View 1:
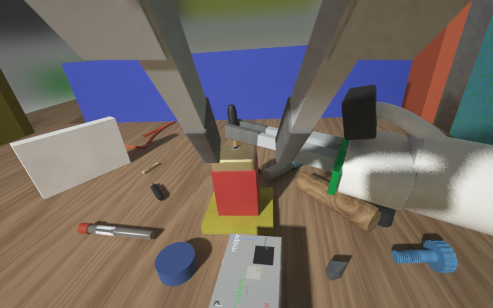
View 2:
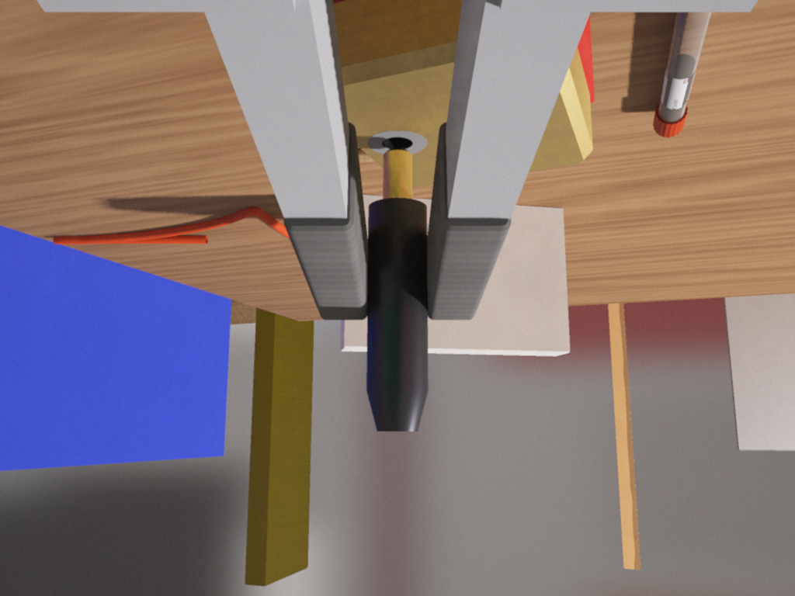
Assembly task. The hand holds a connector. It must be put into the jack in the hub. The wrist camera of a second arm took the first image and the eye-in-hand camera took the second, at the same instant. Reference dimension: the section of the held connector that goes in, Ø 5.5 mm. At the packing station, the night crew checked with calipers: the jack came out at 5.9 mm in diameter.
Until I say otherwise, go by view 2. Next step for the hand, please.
It's lined up and straight, so guide it straight in.
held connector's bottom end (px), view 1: (235, 146)
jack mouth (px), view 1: (235, 147)
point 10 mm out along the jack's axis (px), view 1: (235, 140)
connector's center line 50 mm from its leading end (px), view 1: (231, 106)
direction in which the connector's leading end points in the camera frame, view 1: [0.07, 0.89, 0.46]
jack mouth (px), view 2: (397, 143)
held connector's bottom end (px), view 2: (397, 151)
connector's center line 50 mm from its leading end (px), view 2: (397, 421)
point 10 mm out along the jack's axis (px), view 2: (397, 193)
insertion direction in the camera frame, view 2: [0.00, -0.98, 0.19]
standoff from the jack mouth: 1.7 mm
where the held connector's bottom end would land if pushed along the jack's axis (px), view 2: (397, 143)
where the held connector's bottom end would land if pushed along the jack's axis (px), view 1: (235, 147)
